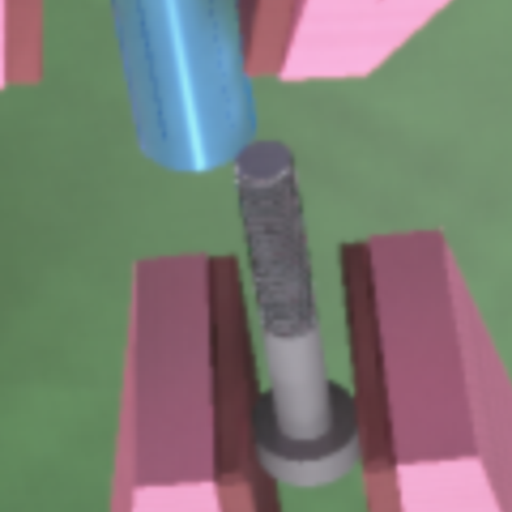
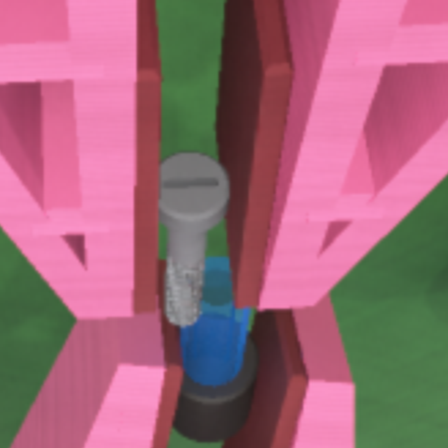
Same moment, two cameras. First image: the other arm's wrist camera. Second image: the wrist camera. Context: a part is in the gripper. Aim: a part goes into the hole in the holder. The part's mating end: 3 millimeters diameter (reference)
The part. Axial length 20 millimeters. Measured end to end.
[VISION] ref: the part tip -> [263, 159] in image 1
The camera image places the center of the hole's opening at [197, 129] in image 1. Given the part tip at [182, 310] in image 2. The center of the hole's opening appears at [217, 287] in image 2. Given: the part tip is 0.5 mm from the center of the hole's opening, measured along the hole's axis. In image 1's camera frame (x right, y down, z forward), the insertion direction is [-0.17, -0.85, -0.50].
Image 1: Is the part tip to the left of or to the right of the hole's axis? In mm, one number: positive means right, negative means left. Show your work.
Tip at [263, 159], hole at [197, 129]
Gap along the axis ≈ 0.5 mm
Pushed straight in, it lands at [262, 151]
Its miss has a component of 60.2 px right
Scale that way ≈ 20.71 px/mm
Offset = 60.2 / 20.71 = 2.9 mm
Final answer: +2.9
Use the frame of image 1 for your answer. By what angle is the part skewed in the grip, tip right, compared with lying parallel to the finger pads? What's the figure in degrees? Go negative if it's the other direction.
0
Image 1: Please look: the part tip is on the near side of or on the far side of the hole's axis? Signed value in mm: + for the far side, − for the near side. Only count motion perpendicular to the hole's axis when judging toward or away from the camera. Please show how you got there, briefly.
Image 1: tip at [263, 159], hole at [197, 129]
Image 2: tip at [182, 310], hole at [217, 287]
Let g be the gap along the axis, d the offset away from image 1's camera, and s the offset to the right in image 1
s ≈ 2.9 mm
In image 1 it looks 1.9 mm out along the axis: 0.76 g - 0.65 d + 0.01 s = 1.9
In image 2 it looks -2.1 mm out along the axis: 0.45 g + 0.89 d - 0.09 s = -2.1
Solving: g = 0.5 mm, d = -2.3 mm
Final answer: -2.3
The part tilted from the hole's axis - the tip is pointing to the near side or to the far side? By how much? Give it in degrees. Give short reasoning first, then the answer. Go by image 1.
Tip at [263, 159]
20 mm back along its center line: [309, 444]
If it were straight, that would be at [309, 444]
The difference has a component of 0.0 px to the near side
At about 15.13 px/mm, that's 0.0 / 15.13 = 0.0 mm
Its rear end leans asin(0.0 / 20) = 0° that way
Final answer: 0 degrees
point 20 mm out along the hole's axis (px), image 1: [248, 412]
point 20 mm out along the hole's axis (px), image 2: [230, 159]
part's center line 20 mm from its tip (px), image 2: [190, 183]
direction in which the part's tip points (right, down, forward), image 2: [0.01, 0.58, 0.81]
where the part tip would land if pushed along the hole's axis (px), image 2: [182, 312]
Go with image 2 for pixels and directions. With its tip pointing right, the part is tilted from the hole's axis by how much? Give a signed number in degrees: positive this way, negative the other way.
0
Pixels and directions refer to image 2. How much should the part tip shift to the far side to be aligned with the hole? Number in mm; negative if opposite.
+2.6
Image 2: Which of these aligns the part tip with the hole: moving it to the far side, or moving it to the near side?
far side
